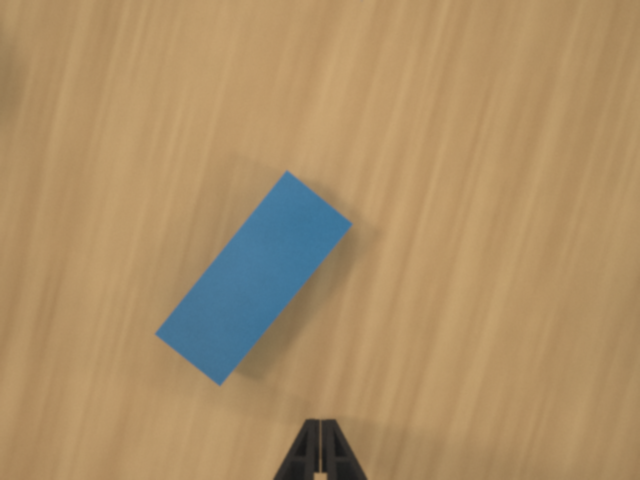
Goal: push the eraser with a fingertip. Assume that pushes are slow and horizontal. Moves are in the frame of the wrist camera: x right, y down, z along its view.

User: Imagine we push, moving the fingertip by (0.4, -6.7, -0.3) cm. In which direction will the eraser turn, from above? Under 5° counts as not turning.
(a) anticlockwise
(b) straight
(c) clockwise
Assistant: a

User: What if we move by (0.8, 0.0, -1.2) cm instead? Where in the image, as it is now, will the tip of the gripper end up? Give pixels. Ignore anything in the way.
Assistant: (348, 449)

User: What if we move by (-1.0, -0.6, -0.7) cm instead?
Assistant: (287, 420)

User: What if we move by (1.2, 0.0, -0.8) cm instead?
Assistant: (362, 442)

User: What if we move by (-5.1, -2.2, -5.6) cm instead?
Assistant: (26, 448)

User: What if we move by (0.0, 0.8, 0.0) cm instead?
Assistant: (320, 456)
